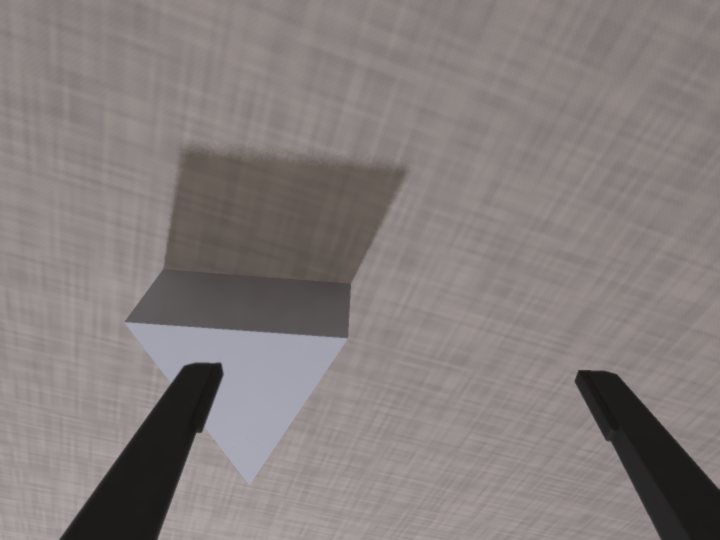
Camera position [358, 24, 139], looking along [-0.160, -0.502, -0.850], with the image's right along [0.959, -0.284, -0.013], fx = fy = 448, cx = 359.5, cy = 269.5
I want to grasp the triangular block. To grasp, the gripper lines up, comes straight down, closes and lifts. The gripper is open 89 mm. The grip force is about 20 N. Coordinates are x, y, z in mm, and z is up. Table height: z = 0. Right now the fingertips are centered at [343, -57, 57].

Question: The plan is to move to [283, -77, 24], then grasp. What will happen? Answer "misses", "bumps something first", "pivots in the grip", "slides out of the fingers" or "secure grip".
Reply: secure grip
